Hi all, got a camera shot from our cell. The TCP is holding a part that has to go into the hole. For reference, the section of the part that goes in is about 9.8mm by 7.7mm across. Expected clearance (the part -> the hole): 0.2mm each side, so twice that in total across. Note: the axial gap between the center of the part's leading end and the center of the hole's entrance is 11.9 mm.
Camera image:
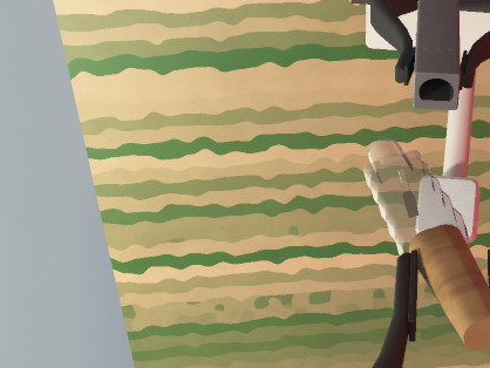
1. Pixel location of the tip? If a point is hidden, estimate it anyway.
(384, 153)

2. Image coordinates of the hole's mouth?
(436, 92)

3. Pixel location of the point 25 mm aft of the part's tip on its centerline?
(405, 189)

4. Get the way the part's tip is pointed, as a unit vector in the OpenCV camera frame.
[-0.25, -0.38, 0.89]

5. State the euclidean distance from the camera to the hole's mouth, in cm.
21.3 cm

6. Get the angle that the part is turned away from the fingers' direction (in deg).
20

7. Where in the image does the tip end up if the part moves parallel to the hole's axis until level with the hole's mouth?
(387, 126)

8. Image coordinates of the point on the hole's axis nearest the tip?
(435, 118)

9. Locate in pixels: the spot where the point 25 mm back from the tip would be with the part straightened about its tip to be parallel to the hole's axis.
(378, 216)

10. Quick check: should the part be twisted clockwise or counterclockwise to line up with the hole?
clockwise

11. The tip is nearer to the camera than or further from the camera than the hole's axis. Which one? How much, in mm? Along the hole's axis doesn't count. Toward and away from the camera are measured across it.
14.2 mm further

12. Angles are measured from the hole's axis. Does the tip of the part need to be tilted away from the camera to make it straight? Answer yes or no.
no

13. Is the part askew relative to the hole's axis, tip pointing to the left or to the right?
Left

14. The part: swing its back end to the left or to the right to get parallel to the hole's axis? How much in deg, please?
15 degrees left
